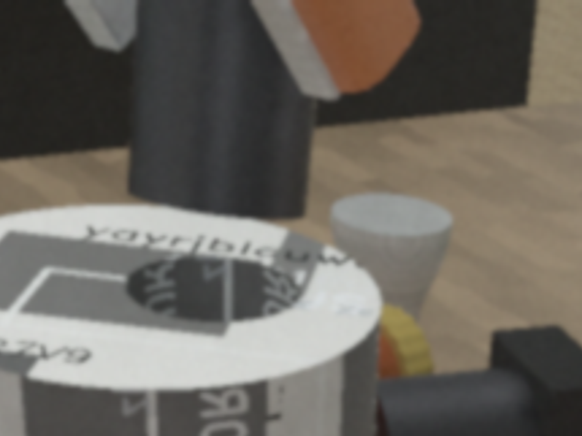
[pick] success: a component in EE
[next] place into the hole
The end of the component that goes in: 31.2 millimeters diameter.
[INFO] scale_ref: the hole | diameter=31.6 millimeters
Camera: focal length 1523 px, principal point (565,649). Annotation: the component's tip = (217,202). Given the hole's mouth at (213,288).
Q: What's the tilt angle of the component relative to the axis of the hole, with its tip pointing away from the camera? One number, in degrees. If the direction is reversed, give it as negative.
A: -11
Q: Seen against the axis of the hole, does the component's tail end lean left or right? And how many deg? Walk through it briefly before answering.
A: Tip at (217,202)
30 mm back along its center line: (230,22)
If it were straight, that would be at (215,25)
The difference has a component of 15.0 px right
At about 6.08 px/mm, that's 15.0 / 6.08 = 2.5 mm
Its tail end leans asin(2.5 / 30) = 5° that way, so its tip points left
=> Right, 5 degrees
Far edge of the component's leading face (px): (216,189)
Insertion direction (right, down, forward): [-0.12, 0.82, 0.56]
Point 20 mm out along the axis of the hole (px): (212,179)
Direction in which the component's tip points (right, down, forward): [-0.16, 0.91, 0.38]
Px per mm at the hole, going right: 5.6
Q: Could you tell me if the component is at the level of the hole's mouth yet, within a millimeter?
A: No
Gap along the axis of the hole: 15.6 mm
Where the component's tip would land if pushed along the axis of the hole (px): (218,286)
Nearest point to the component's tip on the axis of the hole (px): (212,204)
